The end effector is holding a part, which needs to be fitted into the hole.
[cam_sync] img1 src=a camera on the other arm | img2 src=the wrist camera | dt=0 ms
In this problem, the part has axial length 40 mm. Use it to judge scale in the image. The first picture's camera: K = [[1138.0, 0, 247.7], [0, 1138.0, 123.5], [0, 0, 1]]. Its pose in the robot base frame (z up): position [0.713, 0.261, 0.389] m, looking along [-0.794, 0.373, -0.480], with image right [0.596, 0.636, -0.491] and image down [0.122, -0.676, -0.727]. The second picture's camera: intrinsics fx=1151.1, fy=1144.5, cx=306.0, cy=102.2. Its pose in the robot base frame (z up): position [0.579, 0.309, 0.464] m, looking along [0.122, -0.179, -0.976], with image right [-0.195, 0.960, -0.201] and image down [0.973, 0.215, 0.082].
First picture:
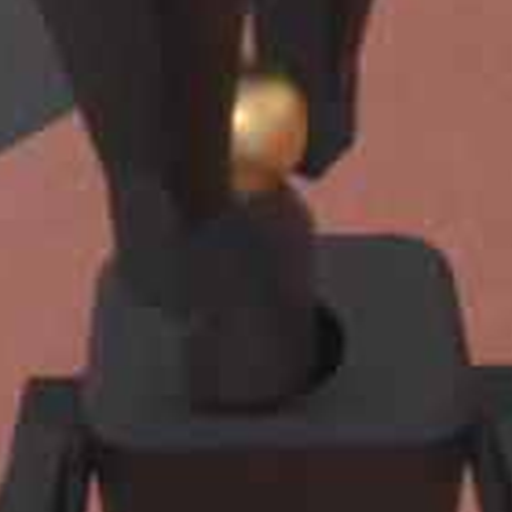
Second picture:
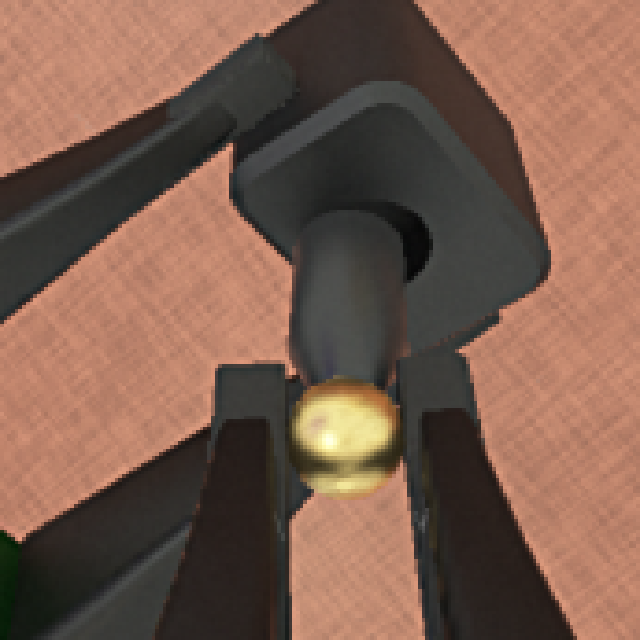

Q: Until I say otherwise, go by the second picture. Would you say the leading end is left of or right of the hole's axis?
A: left
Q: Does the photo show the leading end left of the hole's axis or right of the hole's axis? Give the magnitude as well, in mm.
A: left, 3.4 mm
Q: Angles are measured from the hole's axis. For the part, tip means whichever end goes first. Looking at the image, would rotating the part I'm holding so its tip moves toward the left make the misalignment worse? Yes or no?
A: No
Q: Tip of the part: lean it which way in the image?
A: Left
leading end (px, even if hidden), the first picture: x=247, y=346
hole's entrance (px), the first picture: x=273, y=341
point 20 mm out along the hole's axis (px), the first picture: x=271, y=211
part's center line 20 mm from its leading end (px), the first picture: x=240, y=222
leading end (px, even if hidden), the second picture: x=349, y=250
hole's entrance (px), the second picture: x=373, y=247
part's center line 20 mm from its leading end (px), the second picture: x=347, y=355
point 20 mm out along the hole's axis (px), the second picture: x=383, y=347
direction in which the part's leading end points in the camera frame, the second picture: [0.04, -0.53, 0.85]
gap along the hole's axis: 1.8 mm
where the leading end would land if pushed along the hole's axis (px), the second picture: x=348, y=242
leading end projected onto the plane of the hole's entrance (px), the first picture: x=248, y=357
